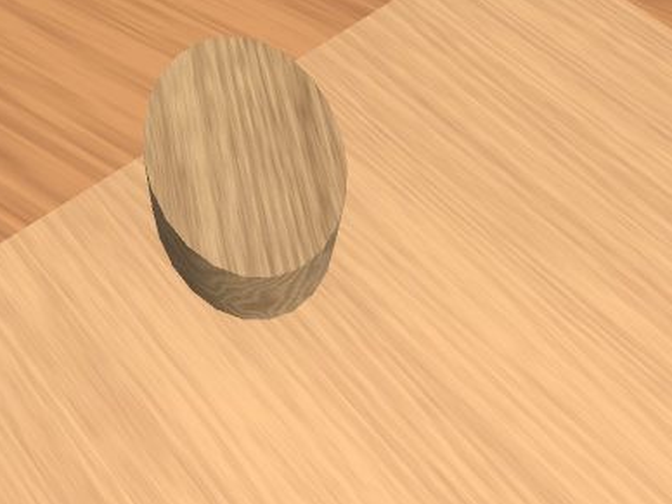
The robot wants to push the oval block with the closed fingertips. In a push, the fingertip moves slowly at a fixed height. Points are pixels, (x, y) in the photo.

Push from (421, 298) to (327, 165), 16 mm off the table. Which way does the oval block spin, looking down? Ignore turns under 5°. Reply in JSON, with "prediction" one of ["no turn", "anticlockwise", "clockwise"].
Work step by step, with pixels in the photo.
In the photo, it goes mostly up.
The center of mass is at (243, 171).
The push's line passes right of the center of mass.
Pushing up, right of the center of mass, turns it counterclockwise.
Answer: {"prediction": "anticlockwise"}
